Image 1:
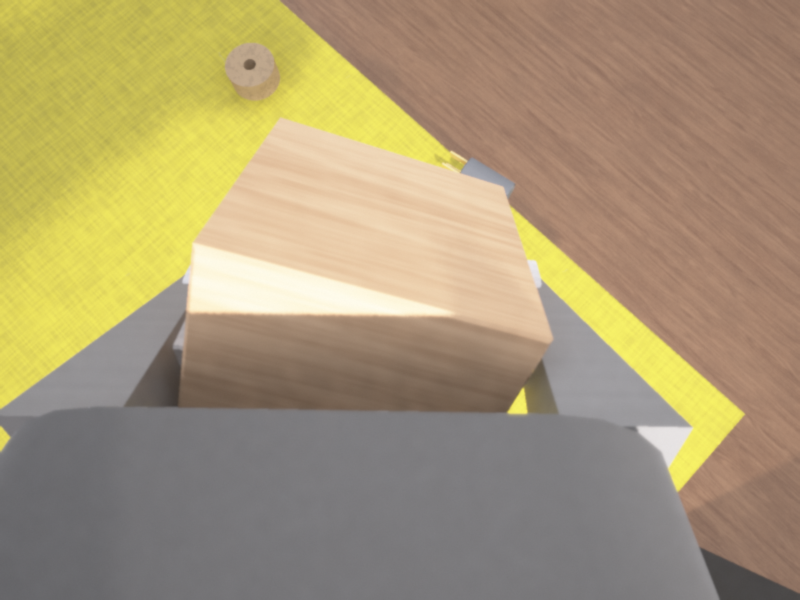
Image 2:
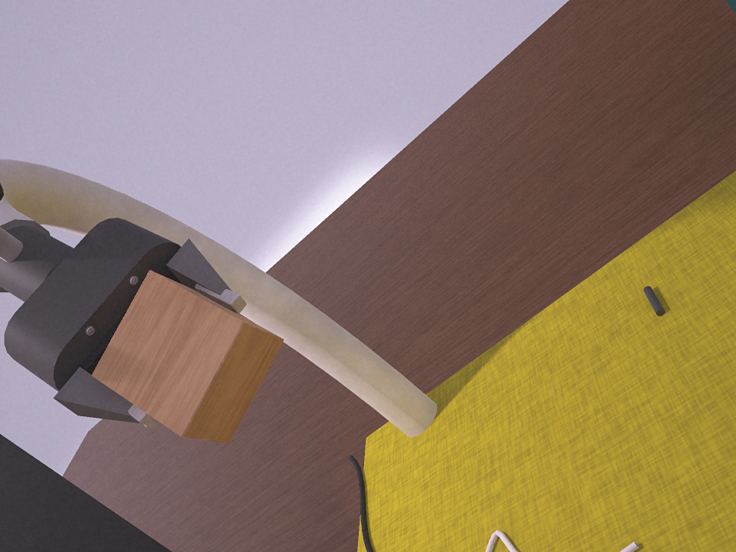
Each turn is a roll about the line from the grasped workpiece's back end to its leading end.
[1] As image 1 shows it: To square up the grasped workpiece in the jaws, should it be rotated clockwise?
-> no
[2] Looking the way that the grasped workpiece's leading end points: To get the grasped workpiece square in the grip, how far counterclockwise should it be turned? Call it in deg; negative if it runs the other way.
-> 17
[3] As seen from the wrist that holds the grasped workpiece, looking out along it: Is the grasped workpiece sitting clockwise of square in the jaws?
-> yes
